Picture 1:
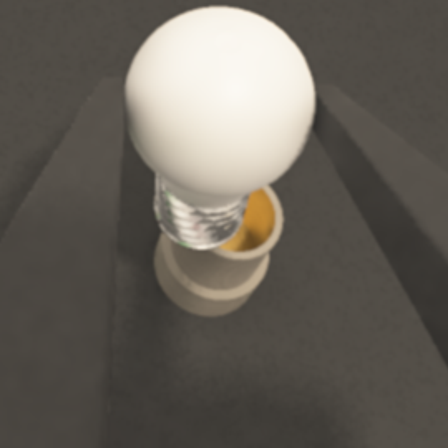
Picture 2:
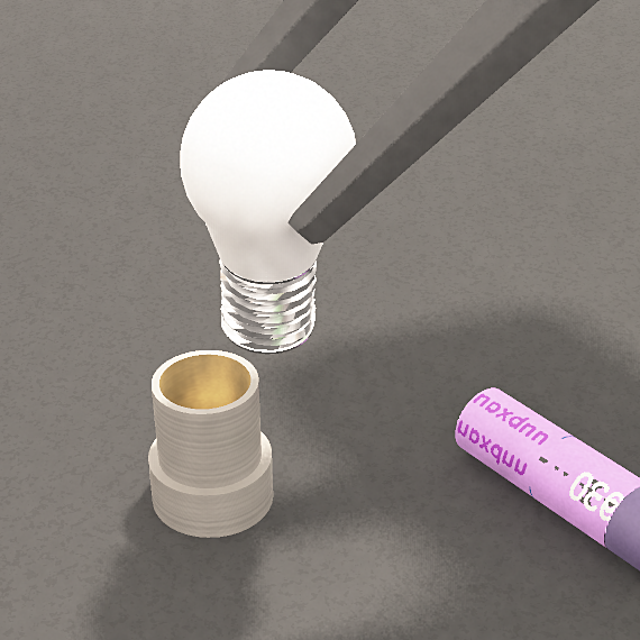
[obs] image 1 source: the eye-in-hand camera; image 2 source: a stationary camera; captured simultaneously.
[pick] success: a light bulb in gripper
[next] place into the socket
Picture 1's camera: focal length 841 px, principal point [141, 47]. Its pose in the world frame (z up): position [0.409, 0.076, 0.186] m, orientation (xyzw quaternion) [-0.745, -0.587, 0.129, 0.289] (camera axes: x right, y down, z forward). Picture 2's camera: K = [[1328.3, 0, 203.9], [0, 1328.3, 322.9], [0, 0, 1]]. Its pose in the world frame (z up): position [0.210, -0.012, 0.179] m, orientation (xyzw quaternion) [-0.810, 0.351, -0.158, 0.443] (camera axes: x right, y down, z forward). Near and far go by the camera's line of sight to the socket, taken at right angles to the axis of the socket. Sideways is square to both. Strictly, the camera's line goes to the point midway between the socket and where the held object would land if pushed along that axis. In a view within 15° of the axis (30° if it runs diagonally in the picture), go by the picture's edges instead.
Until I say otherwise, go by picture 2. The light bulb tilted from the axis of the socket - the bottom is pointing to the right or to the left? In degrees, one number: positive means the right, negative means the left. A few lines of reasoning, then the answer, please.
Bottom at [268, 325]
30 mm back along its center line: [268, 187]
If it were straight, that would be at [263, 176]
The difference has a component of 4.4 px to the right
At about 6.04 px/mm, that's 4.4 / 6.04 = 0.7 mm
Its rear end leans asin(0.7 / 30) = 1° that way, so its bottom points to the left
So: -1

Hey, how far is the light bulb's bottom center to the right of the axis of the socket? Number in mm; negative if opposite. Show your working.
Bottom at [268, 325], socket at [204, 381]
Gap along the axis ≈ 16.2 mm
Pushed straight in, it lands at [270, 397]
Its miss has a component of 64.7 px to the right
Scale that way ≈ 5.32 px/mm
Offset = 64.7 / 5.32 = 12.2 mm
So: 12.2

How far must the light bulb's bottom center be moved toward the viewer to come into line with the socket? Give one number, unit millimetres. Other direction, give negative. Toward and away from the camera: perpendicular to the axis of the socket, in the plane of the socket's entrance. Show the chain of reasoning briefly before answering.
Picture 2: bottom at [268, 325], socket at [204, 381]
Picture 1: bottom at [198, 209], socket at [234, 212]
Let g be the gap along the axis, d the offset away from picture 2's camera, and s the offset to the right in picture 2
s ≈ 12.2 mm
In picture 2 it looks 9.2 mm out along the axis: 0.81 g + 0.59 d - 0.02 s = 9.2
In picture 1 it looks -5.9 mm across the axis (right is positive): 1.0 d + 0.02 s = -5.9
Solving: g = 16.1 mm, d = -6.1 mm
So: -6.1

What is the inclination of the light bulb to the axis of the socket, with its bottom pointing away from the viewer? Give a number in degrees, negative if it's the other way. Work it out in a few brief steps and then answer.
If it were straight, the light bulb would be seen about 56° from end-on
It's seen about 49° from end-on
Its rear end leans 56 - 49 = 7° toward the viewer, so its bottom points away from the viewer
So: 7
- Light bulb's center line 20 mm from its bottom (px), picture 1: [208, 153]
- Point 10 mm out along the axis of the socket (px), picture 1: [246, 190]
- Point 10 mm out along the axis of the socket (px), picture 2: [202, 337]
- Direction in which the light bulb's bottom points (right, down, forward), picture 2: [0.03, 0.76, 0.65]
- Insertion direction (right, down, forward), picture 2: [0.06, 0.83, 0.56]
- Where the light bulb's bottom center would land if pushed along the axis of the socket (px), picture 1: [182, 244]
